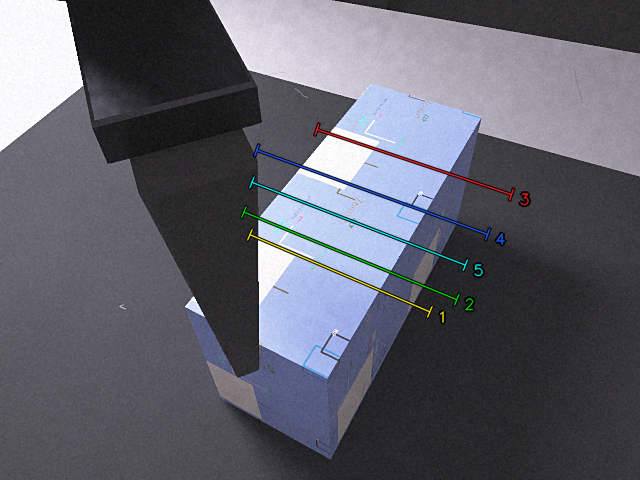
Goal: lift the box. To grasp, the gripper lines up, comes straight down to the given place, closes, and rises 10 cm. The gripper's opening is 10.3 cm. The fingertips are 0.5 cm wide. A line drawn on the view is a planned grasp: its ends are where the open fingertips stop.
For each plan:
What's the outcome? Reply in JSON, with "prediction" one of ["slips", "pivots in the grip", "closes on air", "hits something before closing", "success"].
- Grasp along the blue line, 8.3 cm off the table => {"prediction": "closes on air"}
